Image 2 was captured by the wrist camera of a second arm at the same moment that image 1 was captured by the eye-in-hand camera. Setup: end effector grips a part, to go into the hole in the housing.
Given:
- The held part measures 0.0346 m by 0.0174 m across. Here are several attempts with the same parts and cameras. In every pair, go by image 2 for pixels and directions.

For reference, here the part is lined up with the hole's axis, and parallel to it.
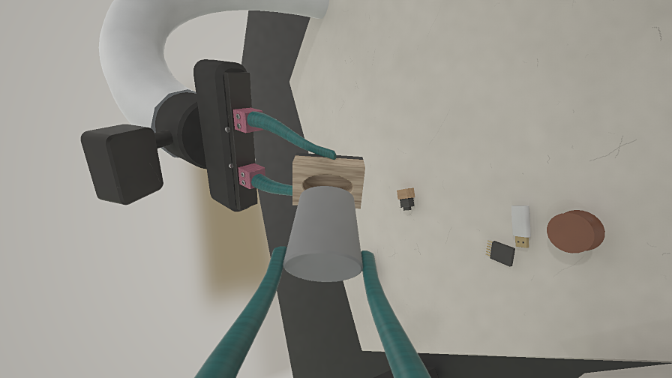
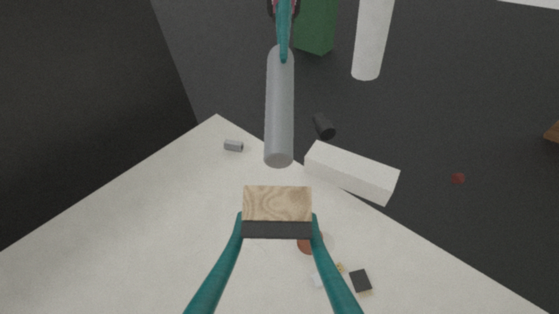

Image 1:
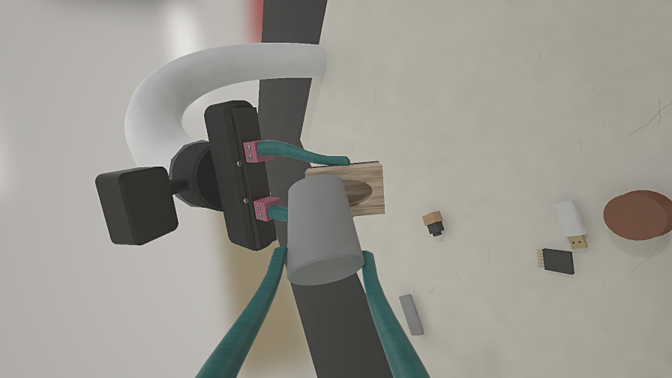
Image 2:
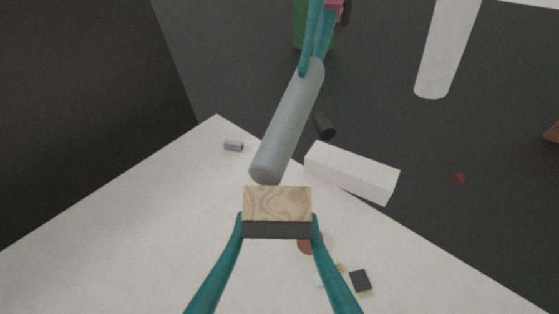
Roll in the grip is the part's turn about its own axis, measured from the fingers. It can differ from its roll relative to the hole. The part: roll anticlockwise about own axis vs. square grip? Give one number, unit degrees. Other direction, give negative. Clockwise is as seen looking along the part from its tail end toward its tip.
15
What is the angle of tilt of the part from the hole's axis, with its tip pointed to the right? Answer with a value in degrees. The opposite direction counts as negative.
-21
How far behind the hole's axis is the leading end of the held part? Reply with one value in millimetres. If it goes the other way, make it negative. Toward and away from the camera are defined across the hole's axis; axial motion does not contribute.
-18.1
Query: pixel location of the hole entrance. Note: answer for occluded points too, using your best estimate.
[277, 192]
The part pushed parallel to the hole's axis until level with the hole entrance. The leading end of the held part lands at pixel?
[262, 187]

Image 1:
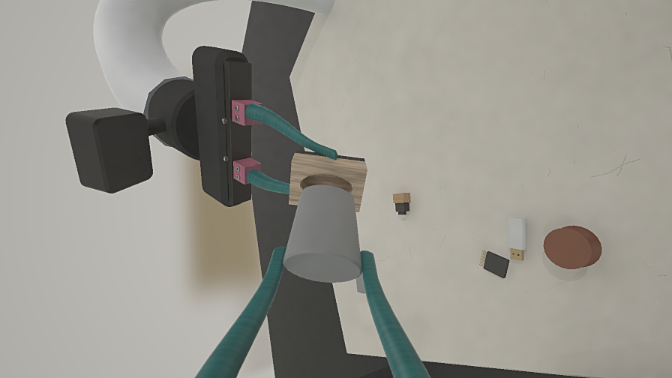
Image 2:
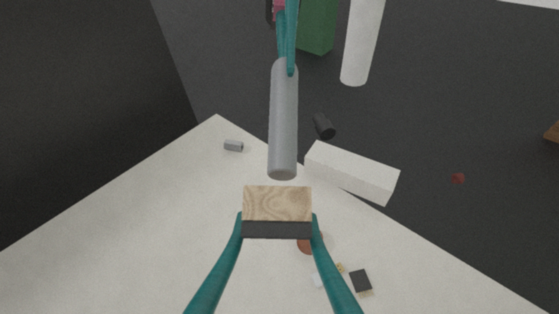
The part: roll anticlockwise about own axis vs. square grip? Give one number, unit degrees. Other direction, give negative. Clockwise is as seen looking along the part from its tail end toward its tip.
-6
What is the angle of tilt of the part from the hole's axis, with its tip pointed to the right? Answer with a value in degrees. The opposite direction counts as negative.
0
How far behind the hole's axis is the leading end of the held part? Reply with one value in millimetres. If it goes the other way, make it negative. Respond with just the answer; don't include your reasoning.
1.2
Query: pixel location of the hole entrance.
[277, 192]
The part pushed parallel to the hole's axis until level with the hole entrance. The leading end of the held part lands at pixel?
[281, 192]

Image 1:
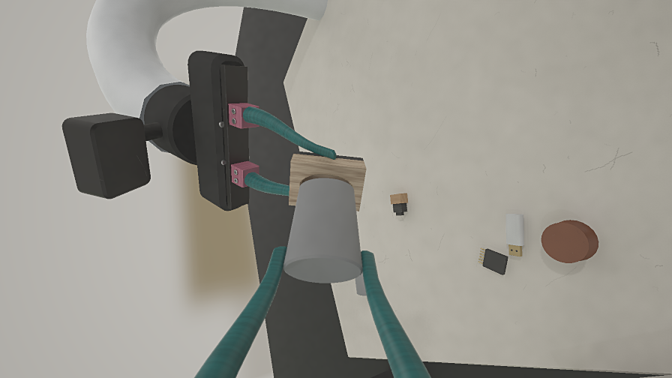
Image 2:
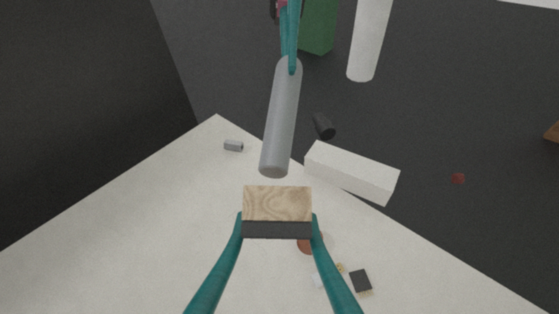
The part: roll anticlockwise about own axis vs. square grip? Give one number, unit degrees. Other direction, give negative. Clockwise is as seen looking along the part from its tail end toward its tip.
0
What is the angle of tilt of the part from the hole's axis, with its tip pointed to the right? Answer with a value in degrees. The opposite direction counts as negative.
-7
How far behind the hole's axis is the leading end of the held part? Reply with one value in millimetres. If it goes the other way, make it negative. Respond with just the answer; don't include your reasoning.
0.0
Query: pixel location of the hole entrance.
[277, 192]
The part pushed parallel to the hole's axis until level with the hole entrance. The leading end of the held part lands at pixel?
[271, 192]

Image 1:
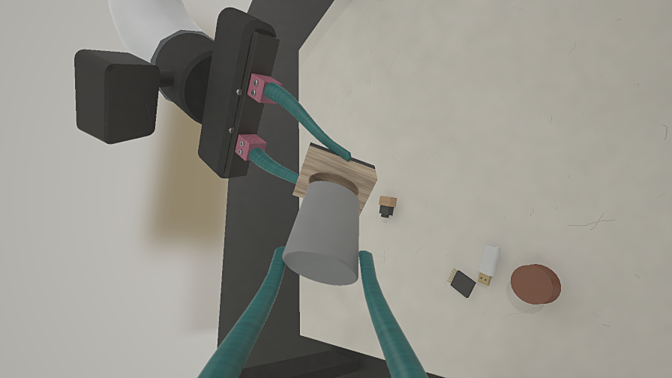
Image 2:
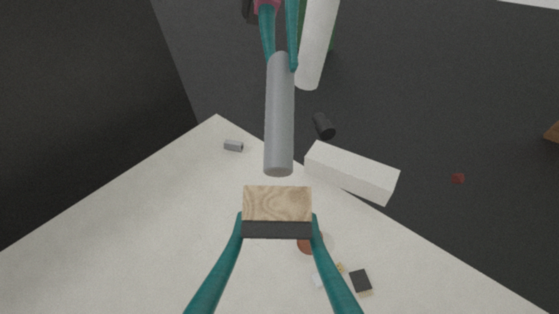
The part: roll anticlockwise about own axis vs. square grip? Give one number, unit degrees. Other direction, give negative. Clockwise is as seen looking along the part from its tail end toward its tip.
-16
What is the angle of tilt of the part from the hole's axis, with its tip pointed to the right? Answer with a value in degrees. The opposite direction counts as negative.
0
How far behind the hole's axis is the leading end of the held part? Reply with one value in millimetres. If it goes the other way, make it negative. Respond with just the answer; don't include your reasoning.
0.0
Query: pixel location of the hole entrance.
[277, 192]
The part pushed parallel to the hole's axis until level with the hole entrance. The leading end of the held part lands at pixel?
[277, 192]
